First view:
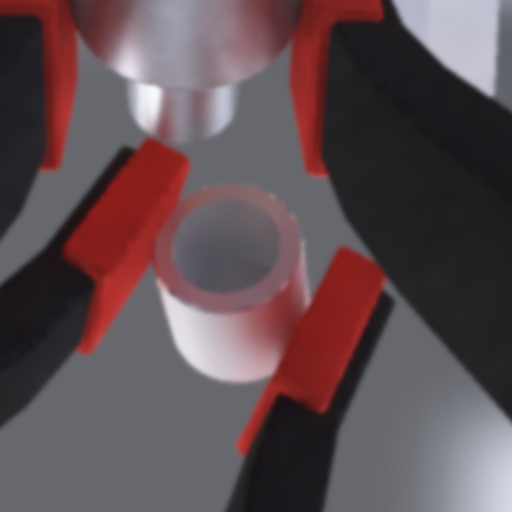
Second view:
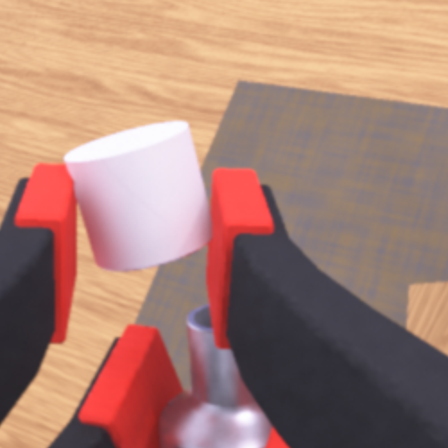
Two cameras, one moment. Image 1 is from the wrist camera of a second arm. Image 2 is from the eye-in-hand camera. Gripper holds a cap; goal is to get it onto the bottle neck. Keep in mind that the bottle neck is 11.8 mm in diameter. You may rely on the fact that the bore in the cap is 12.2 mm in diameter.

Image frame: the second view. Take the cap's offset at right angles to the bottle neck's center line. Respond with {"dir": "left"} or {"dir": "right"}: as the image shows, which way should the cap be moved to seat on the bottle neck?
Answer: {"dir": "right"}

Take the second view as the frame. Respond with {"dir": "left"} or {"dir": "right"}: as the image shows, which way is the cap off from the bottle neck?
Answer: {"dir": "left"}

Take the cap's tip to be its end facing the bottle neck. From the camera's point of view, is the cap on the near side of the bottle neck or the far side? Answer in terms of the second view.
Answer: The near side.

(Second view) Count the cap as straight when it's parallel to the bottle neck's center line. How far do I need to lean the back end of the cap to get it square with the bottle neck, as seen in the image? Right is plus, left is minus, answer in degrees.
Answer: 10°
